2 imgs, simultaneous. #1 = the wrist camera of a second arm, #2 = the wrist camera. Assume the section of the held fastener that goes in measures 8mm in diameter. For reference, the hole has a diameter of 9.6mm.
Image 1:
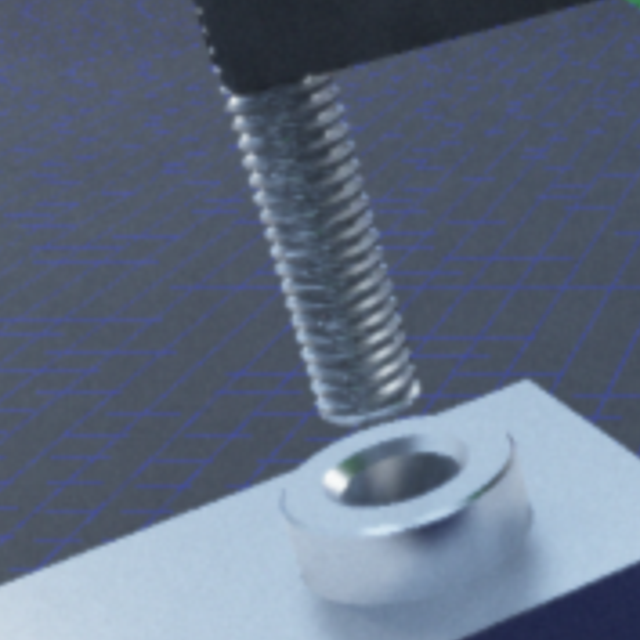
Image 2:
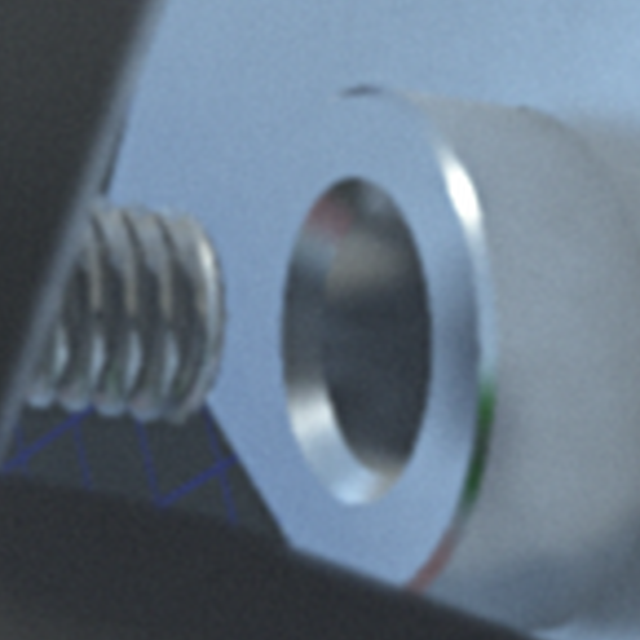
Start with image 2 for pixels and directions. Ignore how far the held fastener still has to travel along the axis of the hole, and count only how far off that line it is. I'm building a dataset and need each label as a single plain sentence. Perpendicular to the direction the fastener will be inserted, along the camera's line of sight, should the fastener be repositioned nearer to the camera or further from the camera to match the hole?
It should be repositioned nearer to the camera.
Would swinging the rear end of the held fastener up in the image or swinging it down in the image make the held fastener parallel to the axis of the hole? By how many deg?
0°
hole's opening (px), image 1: (396, 469)
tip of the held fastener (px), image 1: (370, 402)
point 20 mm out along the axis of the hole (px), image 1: (328, 231)
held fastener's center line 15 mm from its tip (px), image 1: (317, 218)
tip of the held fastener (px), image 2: (184, 315)
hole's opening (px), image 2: (352, 336)
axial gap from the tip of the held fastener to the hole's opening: 6.3 mm
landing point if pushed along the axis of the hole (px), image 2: (342, 337)
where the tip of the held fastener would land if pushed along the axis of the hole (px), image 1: (391, 474)
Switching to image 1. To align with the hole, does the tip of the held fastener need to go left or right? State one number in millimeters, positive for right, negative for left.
+0.5
